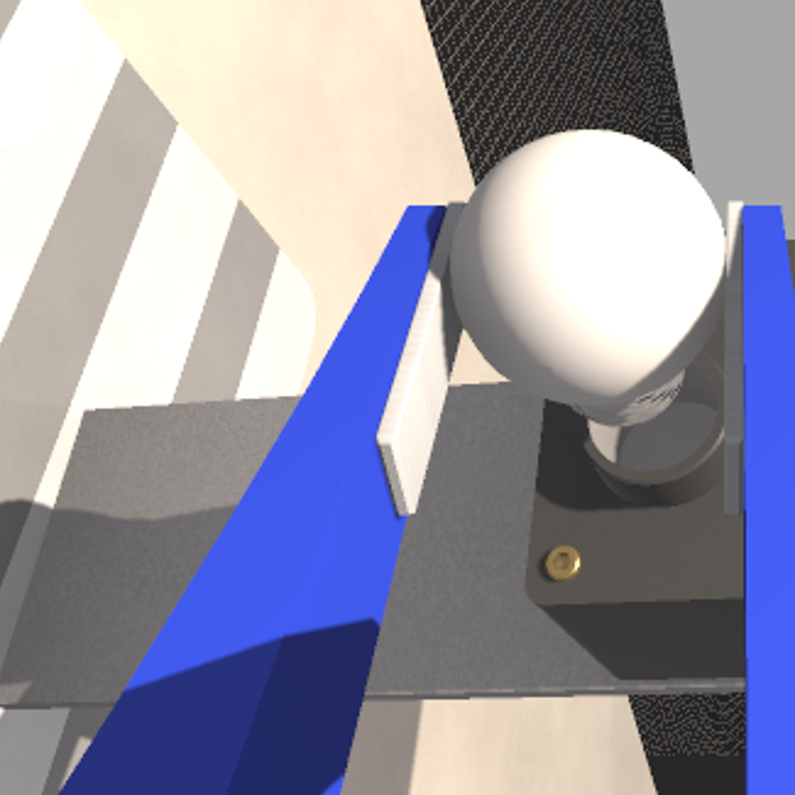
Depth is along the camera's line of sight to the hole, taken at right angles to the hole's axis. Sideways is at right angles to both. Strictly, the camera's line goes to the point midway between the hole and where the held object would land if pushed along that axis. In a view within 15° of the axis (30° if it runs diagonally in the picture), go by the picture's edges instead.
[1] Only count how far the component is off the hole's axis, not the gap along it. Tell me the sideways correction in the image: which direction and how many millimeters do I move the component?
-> Right, 1 mm
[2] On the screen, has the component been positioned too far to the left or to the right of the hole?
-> It has been positioned too far to the left.
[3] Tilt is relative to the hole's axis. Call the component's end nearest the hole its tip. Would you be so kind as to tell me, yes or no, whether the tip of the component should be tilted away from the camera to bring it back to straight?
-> No
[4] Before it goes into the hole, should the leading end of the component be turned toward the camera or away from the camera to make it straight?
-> toward
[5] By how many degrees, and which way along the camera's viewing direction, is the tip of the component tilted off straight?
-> 15° away from the camera
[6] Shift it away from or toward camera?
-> Toward
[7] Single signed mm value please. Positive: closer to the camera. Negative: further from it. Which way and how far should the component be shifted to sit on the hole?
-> 1
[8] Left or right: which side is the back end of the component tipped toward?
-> Right
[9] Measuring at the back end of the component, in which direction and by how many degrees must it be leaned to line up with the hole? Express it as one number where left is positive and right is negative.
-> +4°
